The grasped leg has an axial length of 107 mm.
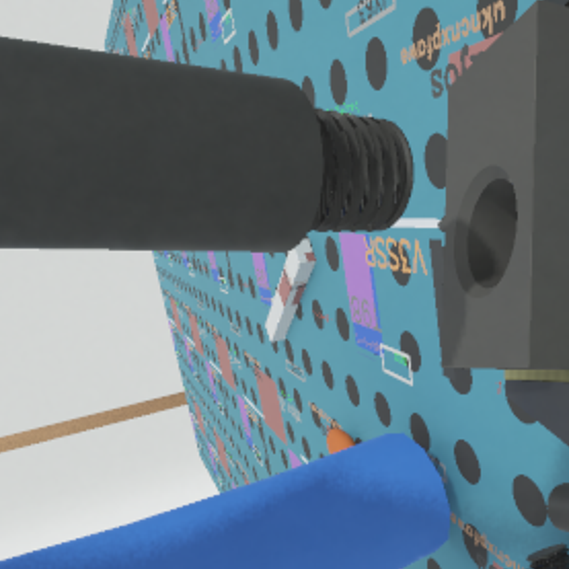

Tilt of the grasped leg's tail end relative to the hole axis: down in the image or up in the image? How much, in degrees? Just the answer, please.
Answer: 4° down
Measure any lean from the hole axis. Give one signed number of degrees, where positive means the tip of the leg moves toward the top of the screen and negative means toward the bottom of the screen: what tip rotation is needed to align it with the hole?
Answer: -4
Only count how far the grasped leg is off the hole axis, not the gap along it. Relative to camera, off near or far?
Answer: Near
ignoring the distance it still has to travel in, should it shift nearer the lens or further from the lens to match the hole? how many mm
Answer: further from the lens, 1.5 mm
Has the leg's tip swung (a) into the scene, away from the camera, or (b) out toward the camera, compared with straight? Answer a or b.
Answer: a
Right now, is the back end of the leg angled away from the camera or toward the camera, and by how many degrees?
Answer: Toward the camera, 21 degrees
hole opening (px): (482, 232)
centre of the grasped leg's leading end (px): (380, 176)
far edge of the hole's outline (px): (459, 228)
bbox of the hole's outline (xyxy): [458, 177, 510, 287]
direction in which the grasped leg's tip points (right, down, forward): [0.76, -0.12, 0.63]
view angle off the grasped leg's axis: 52°
